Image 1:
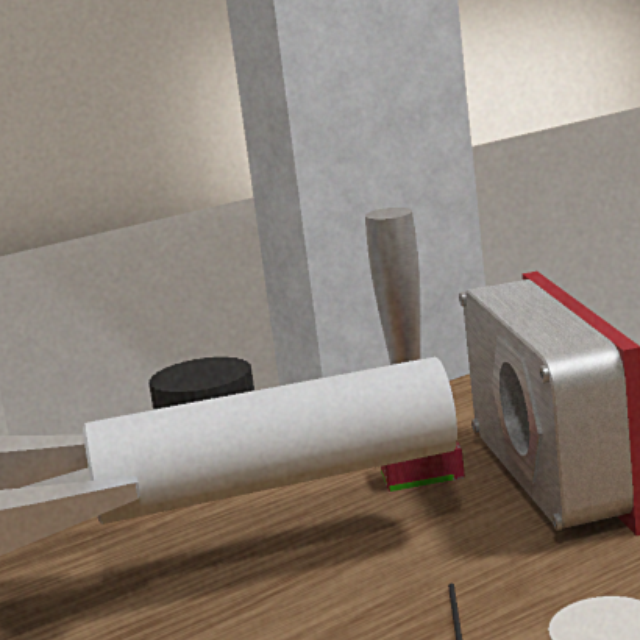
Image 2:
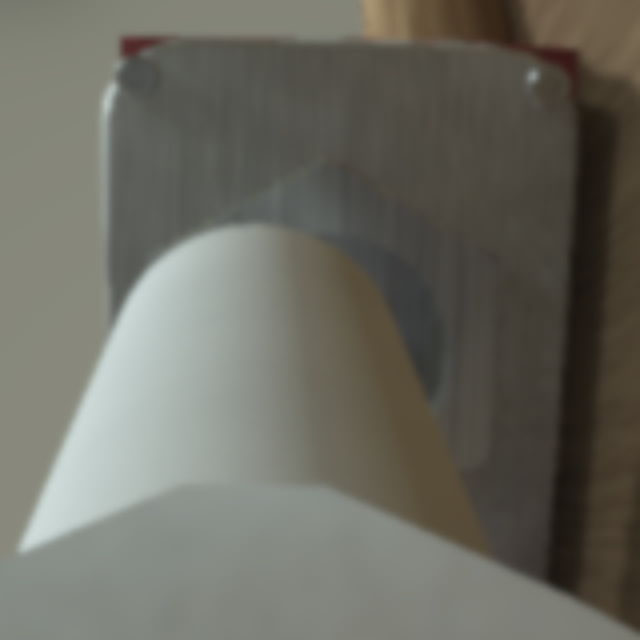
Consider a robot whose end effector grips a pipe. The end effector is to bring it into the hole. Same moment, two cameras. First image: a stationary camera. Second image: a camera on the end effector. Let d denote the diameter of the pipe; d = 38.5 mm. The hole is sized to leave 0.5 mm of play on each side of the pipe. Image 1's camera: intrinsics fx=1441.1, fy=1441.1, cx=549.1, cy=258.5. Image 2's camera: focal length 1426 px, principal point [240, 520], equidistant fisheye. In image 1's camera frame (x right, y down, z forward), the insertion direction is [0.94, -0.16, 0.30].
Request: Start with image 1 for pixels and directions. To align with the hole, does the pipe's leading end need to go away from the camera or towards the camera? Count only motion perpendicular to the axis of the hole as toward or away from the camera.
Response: away
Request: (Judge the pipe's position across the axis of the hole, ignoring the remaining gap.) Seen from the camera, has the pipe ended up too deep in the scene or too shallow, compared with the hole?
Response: Too shallow
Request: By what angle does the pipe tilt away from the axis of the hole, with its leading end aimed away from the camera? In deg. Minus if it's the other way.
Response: 0.0
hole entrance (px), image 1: [514, 408]
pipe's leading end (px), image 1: [443, 403]
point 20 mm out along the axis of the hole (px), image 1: [467, 417]
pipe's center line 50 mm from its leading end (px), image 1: [320, 428]
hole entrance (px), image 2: [324, 359]
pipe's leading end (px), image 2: [256, 367]
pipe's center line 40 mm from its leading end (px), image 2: [255, 460]
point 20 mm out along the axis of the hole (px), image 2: [330, 393]
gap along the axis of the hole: 31.1 mm
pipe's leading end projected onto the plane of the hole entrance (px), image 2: [256, 318]
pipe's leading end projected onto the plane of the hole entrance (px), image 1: [516, 389]
